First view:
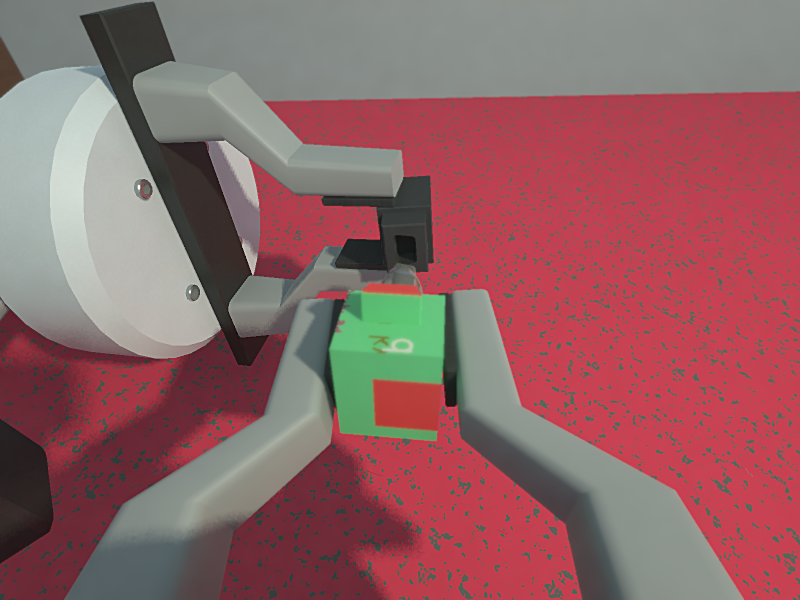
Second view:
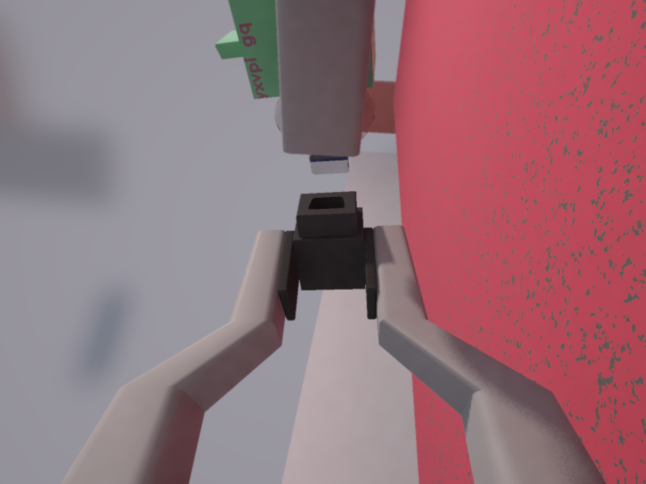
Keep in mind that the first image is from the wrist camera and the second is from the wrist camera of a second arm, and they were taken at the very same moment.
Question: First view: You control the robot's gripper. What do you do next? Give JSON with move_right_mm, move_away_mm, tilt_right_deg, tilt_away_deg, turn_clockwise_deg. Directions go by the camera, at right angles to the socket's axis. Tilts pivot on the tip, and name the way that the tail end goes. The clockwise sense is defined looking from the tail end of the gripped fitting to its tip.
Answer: {"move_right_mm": -0.2, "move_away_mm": -1.8, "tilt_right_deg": 3, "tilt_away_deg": 2, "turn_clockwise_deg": -5}
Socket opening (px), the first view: (405, 250)
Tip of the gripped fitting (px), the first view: (405, 278)
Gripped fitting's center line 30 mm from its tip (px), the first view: (391, 370)
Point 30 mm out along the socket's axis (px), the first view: (401, 333)
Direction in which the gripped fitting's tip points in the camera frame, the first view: [0.10, -0.60, 0.79]
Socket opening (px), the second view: (327, 202)
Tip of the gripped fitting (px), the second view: (331, 168)
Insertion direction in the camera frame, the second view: [0.10, 0.79, 0.61]
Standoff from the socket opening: 0.93 cm
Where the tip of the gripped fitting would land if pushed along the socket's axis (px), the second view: (334, 202)
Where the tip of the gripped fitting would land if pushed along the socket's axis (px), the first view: (406, 256)
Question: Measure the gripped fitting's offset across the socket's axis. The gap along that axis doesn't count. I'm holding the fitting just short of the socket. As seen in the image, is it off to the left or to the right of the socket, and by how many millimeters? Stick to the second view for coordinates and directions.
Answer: To the right, 1.8 mm
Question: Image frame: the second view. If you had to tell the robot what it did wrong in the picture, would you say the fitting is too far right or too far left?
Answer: I'd say it's too far right.
